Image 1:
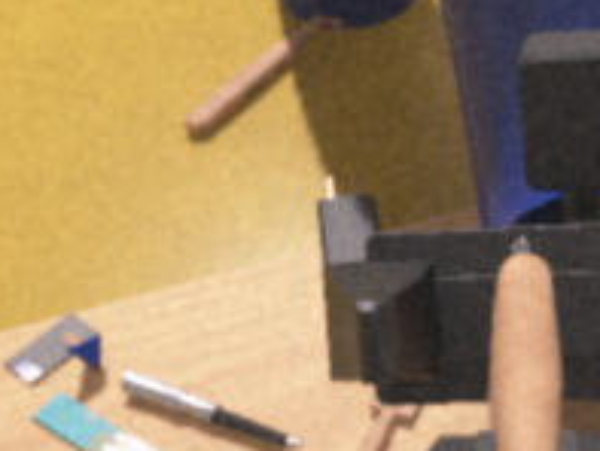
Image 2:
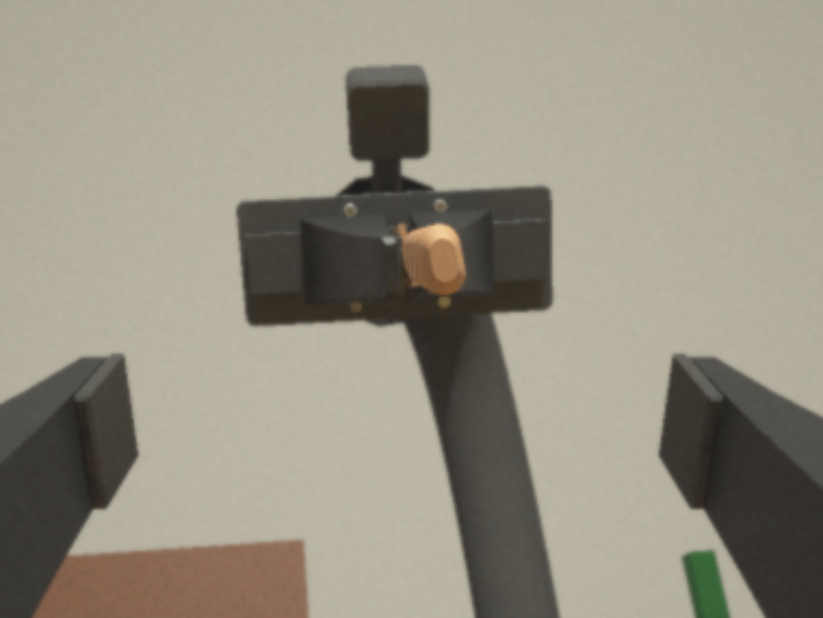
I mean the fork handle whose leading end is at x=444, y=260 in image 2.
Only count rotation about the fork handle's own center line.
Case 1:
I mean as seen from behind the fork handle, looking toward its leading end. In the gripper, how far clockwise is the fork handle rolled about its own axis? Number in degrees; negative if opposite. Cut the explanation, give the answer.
9

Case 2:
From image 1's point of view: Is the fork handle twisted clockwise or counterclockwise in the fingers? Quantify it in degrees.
clockwise, 9°

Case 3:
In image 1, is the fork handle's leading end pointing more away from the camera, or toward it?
away

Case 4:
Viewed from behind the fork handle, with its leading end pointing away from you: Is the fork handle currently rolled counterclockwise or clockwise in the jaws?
clockwise

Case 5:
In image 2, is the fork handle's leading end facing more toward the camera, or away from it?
toward
